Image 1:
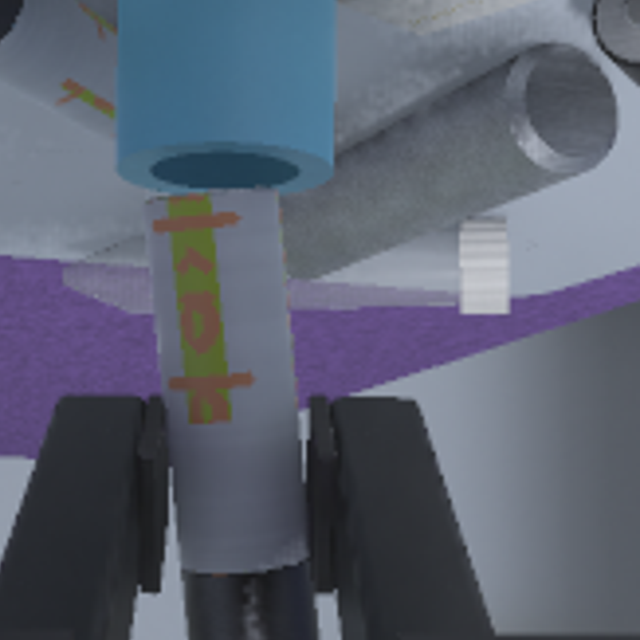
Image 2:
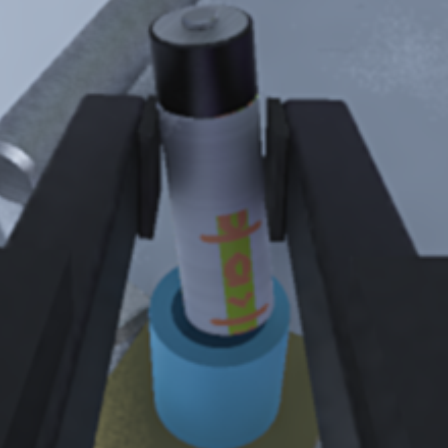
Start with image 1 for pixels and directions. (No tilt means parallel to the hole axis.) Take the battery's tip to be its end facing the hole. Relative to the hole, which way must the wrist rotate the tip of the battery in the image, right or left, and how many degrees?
Right, 6 degrees
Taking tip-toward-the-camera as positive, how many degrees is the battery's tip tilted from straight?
12 degrees
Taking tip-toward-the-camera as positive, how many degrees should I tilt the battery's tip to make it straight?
-12 degrees
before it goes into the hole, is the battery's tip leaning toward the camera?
yes
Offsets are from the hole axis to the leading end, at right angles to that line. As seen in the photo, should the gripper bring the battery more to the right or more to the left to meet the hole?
It should bring it more to the right.
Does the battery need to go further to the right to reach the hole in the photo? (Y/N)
Y
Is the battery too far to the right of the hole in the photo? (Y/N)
N
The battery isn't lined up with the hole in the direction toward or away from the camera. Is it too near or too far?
Too near
